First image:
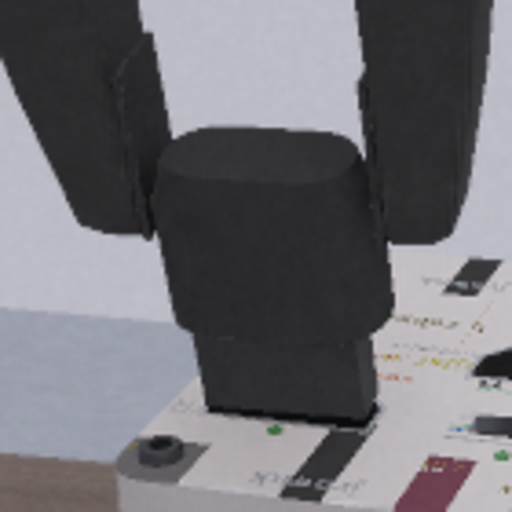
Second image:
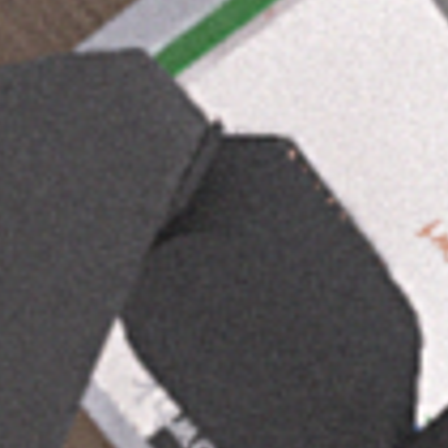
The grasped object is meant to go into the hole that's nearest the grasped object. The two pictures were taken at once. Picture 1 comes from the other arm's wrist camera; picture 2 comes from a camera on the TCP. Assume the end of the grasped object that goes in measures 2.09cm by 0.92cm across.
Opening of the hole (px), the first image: (298, 404)
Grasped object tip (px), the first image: (297, 391)
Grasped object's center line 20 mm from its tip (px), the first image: (276, 260)
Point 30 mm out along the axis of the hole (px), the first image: (284, 184)
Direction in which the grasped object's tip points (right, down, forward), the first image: [0.01, 0.85, 0.53]
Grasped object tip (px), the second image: (298, 236)
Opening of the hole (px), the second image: (297, 233)
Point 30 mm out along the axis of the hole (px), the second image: (322, 303)
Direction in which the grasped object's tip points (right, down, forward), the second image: [0.00, -0.25, 0.97]
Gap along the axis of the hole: 1.8 mm
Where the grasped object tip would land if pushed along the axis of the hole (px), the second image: (296, 233)
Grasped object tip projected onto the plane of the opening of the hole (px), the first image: (298, 404)

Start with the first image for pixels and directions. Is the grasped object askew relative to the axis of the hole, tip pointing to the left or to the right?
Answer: Right

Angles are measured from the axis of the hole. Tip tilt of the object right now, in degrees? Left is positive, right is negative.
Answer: -4°

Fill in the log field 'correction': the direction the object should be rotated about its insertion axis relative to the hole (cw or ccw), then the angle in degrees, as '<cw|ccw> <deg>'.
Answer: cw 2

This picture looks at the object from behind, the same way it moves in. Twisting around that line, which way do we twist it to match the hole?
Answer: Clockwise.

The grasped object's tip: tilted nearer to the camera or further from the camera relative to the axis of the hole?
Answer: Further

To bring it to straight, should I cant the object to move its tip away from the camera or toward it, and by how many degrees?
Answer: Tip toward the camera, 10°
